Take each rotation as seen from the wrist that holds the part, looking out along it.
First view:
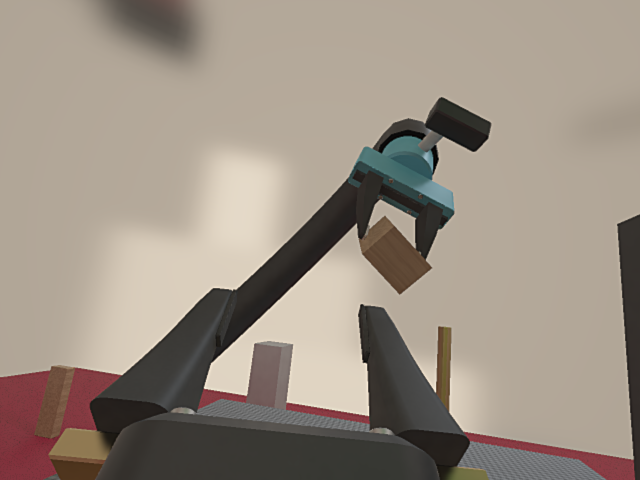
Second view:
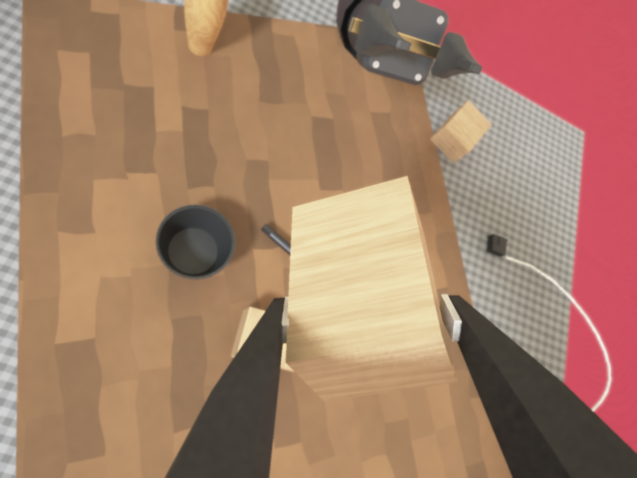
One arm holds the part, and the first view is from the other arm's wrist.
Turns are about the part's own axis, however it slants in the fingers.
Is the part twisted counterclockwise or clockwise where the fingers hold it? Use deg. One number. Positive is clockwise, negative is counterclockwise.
-20
